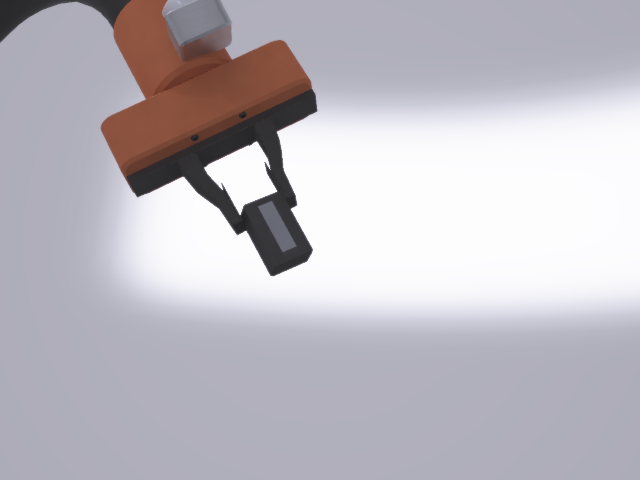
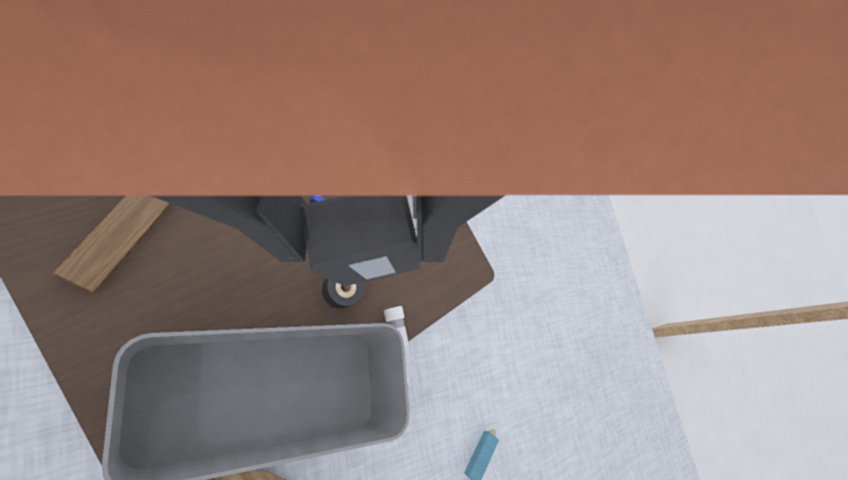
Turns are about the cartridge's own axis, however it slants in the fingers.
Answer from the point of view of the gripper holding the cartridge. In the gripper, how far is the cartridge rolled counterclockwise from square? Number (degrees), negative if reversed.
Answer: 13
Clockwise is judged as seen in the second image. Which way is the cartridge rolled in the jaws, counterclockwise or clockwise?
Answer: Counterclockwise
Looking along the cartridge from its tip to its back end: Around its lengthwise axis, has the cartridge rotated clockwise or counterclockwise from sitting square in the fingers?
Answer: Clockwise
